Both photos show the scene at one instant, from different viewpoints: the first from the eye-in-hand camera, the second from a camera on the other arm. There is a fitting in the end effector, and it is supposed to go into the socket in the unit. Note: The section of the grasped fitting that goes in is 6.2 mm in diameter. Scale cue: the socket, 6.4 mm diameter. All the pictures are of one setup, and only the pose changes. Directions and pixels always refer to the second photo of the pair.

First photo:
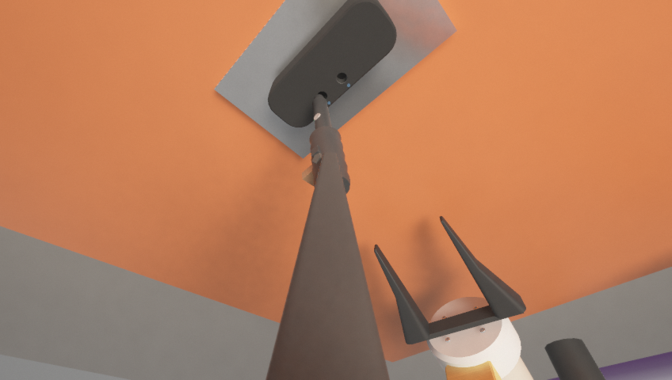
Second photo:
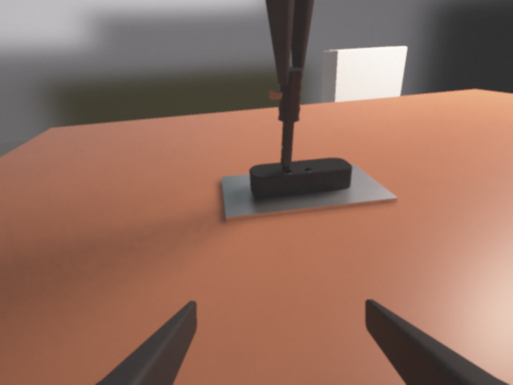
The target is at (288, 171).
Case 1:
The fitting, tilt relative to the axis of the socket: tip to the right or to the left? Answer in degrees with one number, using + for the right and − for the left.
-3.6
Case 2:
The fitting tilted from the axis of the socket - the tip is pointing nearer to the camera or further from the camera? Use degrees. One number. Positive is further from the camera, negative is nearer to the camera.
5.6
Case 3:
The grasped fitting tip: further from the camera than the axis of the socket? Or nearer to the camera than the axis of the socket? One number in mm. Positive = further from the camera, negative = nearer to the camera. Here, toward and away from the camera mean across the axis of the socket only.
0
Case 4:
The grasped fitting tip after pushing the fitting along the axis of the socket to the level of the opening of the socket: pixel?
(285, 171)

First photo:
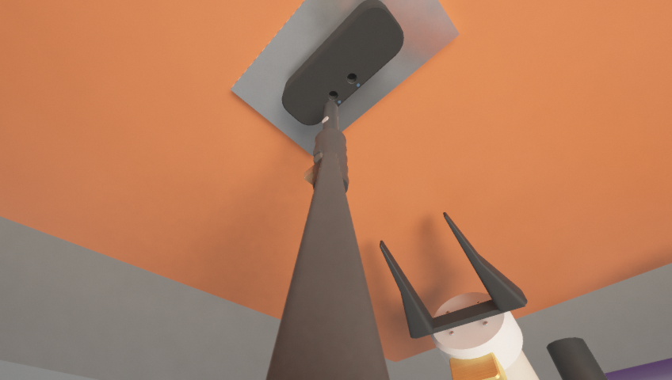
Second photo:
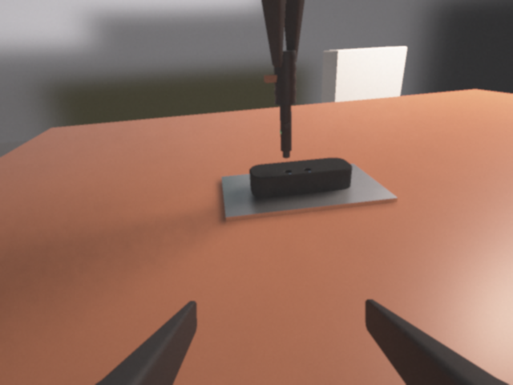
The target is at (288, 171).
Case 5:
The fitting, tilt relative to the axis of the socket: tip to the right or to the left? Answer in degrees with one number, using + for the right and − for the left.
0.5
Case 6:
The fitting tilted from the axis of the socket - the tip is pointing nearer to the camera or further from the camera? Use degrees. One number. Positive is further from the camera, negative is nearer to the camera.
0.9
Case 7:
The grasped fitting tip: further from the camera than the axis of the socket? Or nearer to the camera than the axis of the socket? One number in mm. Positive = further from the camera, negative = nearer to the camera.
1
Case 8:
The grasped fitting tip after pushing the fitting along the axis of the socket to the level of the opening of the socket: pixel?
(286, 171)

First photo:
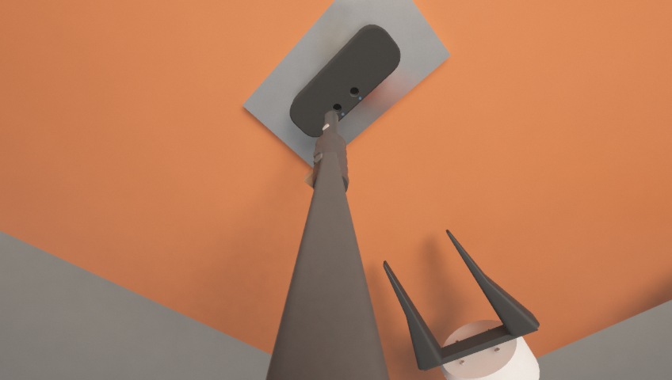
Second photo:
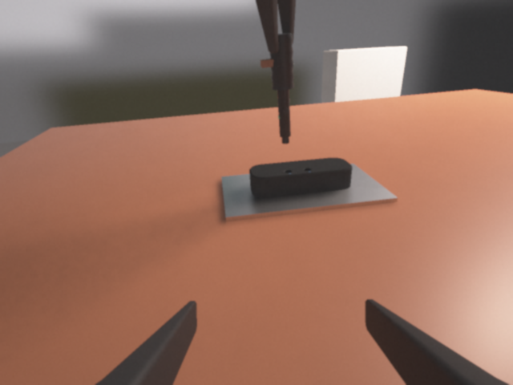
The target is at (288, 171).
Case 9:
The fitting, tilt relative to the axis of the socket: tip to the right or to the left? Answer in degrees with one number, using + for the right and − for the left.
2.1
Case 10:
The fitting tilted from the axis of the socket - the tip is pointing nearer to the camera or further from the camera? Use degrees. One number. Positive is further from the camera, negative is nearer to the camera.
4.2
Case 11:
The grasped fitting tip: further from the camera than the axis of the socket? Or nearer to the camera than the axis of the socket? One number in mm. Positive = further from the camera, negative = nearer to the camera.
5
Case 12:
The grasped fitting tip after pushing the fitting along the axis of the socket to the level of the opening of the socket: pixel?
(285, 169)

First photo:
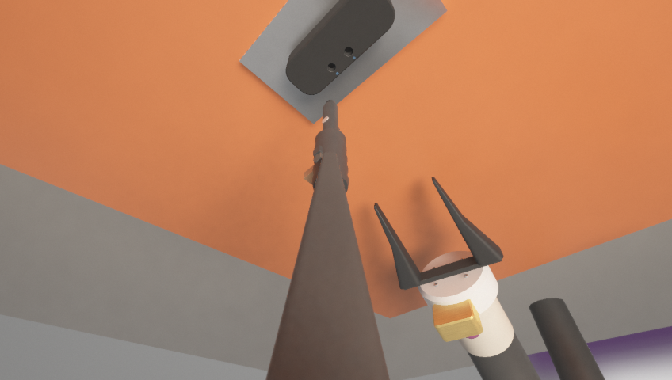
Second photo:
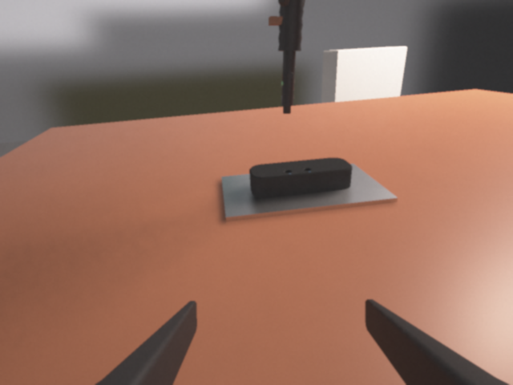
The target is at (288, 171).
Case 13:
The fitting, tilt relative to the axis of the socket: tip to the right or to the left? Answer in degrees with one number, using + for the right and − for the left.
-2.9
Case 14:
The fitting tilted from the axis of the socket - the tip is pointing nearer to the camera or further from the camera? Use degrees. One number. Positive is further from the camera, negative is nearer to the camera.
-2.9
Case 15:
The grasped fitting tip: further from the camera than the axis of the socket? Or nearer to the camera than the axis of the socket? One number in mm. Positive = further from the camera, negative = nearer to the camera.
-1
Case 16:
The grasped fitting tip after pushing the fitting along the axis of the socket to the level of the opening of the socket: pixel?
(287, 172)

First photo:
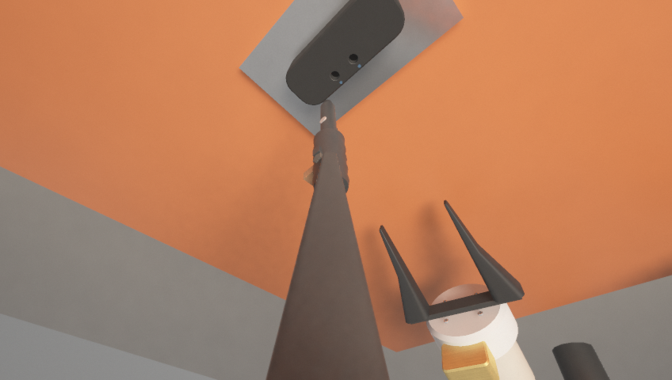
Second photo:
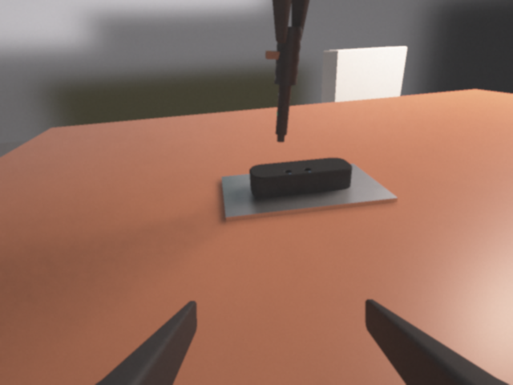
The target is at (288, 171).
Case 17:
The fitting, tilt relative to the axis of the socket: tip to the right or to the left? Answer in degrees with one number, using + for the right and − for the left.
-5.5
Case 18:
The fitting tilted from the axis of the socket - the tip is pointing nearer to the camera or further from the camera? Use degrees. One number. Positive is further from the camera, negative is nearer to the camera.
3.2
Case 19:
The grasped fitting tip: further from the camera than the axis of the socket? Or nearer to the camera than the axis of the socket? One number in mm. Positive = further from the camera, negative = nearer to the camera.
-5
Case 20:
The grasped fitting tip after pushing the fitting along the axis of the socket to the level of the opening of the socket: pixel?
(281, 173)
